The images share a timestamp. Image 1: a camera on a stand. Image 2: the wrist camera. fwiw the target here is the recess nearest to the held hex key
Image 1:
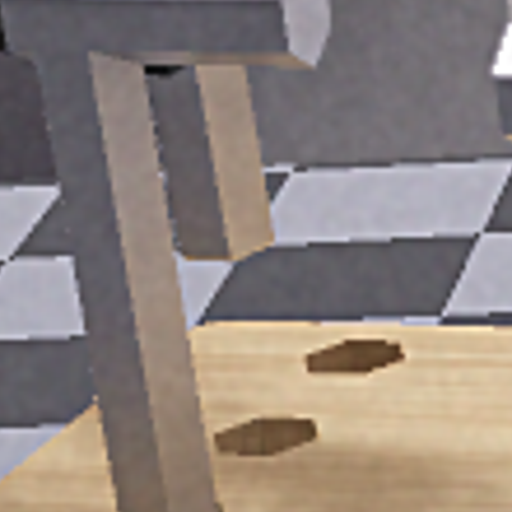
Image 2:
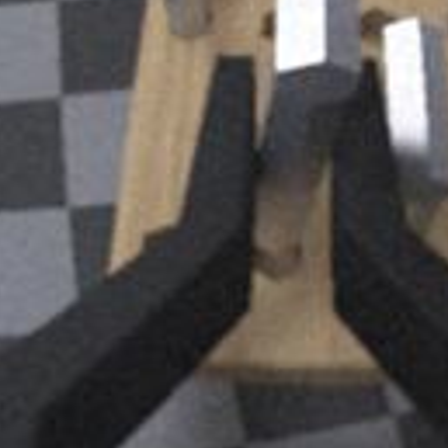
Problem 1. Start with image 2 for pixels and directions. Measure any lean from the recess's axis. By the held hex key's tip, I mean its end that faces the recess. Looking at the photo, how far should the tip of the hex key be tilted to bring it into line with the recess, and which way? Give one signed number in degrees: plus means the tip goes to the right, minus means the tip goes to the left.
5°
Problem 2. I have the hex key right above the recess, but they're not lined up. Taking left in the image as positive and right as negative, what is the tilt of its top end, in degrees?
-5°
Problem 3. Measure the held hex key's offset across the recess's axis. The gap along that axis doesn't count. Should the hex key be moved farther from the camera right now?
Yes
